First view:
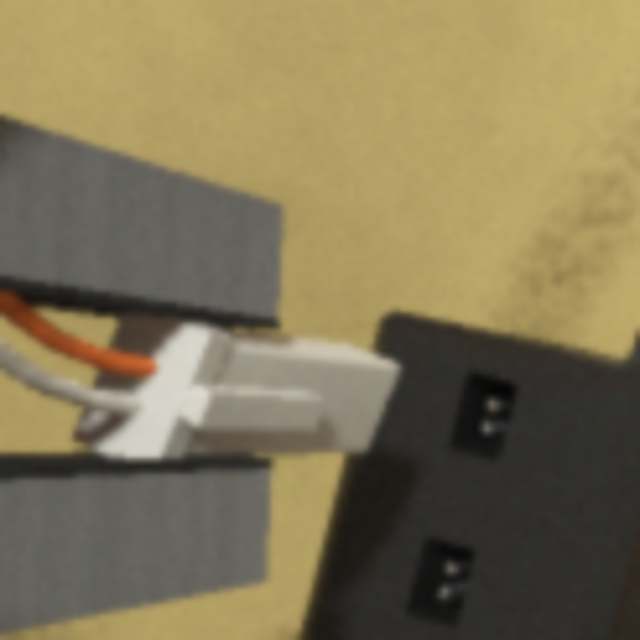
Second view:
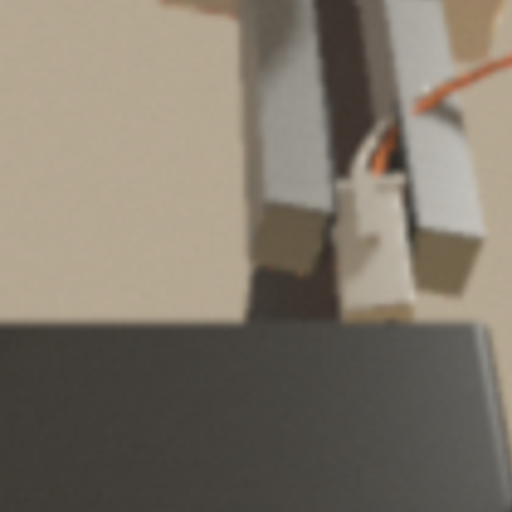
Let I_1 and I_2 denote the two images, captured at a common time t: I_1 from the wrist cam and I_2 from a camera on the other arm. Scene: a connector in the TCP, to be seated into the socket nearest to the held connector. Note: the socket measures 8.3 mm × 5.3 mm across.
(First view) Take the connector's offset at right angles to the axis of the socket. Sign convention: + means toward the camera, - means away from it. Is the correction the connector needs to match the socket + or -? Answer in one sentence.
The correction is +.
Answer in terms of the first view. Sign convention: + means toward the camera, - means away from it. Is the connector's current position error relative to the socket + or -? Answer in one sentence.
The error is -.
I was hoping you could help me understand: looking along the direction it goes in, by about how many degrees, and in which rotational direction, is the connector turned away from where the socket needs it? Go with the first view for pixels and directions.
7.7° clockwise
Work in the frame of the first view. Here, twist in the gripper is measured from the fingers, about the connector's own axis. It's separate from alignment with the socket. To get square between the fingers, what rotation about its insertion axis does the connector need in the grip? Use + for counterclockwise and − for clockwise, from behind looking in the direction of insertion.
19.0°
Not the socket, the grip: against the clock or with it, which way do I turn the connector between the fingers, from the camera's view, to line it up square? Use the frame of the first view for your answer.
against
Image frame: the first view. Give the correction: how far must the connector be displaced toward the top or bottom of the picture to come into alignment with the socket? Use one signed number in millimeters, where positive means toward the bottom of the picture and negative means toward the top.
+1.0 mm
